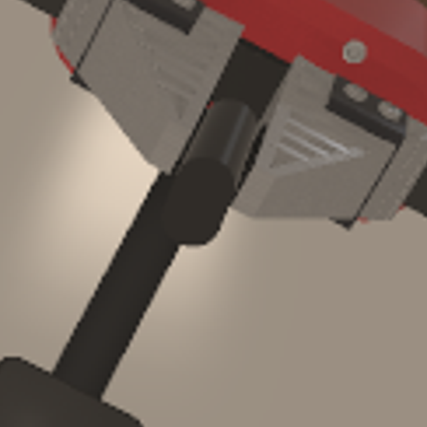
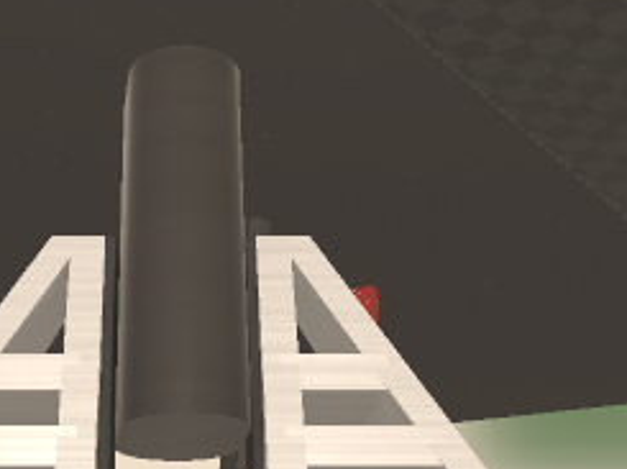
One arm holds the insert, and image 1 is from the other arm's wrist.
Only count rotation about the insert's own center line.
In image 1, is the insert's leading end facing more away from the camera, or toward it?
toward

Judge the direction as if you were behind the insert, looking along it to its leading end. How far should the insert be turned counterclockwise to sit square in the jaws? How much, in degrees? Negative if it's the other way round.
6

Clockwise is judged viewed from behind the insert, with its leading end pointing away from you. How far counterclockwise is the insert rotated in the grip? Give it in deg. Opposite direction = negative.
-6

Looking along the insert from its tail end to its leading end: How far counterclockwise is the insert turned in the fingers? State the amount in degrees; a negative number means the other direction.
-6
